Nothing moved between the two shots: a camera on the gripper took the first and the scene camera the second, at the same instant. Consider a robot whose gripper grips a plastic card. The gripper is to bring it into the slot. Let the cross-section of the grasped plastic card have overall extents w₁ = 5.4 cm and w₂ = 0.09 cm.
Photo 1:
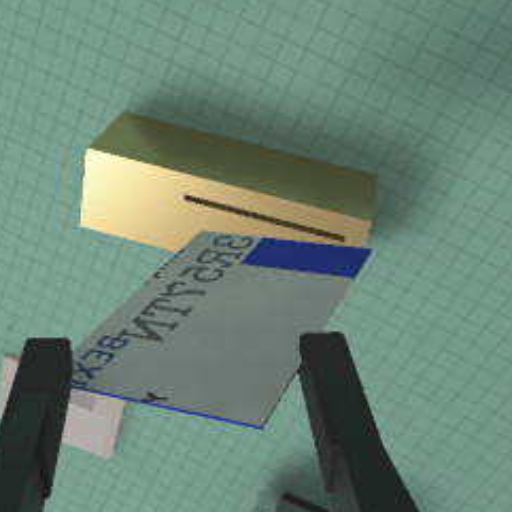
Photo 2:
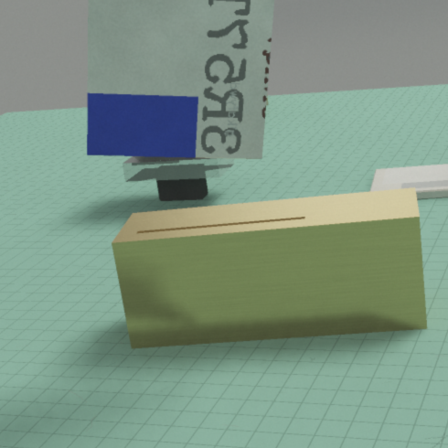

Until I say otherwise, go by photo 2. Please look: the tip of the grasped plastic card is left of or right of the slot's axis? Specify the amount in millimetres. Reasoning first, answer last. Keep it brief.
Tip at (175, 157), slot at (219, 225)
Gap along the axis ≈ 25.9 mm
Pushed straight in, it lands at (188, 236)
Its miss has a component of 33.0 px left
Scale that way ≈ 3.12 px/mm
Offset = 33.0 / 3.12 = 10.6 mm
Answer: 10.6 mm left
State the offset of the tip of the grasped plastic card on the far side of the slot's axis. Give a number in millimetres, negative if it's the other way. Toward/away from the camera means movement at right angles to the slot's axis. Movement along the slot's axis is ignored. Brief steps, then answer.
Photo 2: tip at (175, 157), slot at (219, 225)
Photo 1: tip at (282, 240), slot at (263, 217)
Let g be the gap along the axis, d the offset away from photo 2's camera, and s the offset to the right in photo 2
s ≈ -10.6 mm
In photo 2 it looks 22.7 mm out along the axis: 0.95 g + 0.3 d + 0.01 s = 22.7
In photo 1 it looks 4.1 mm out along the axis: 0.48 g + 0.83 d + 0.29 s = 4.1
Solving: g = 26.0 mm, d = -6.4 mm
Answer: -6.4
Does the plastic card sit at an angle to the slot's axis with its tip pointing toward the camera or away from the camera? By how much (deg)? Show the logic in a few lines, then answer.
If it were straight, the plastic card would be seen about 77° from end-on
It's seen about 74° from end-on
Its back end leans 77 - 74 = 3° toward the camera, so its tip points away from the camera
Answer: 3° away
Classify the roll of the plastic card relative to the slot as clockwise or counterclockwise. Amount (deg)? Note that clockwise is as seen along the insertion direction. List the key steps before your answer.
Across its tip, its midline runs from (91, 155) to (257, 158)
Matched to the slot, that would run from (94, 149) to (258, 165)
So it's rolled about 16° counterclockwise
Answer: 16° counterclockwise
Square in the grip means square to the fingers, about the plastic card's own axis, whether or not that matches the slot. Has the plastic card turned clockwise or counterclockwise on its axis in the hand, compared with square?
Counterclockwise
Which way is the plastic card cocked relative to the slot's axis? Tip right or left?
Left
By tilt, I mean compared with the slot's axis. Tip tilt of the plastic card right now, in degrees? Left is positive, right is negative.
+11°
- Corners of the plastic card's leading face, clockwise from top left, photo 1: (205, 230), (367, 248), (367, 250), (205, 233)
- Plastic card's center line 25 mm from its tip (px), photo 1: (251, 277)
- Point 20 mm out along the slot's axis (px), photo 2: (211, 165)
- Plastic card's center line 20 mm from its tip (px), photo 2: (178, 92)
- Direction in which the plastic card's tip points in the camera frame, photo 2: [-0.07, 0.92, 0.38]
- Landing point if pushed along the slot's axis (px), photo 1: (295, 203)
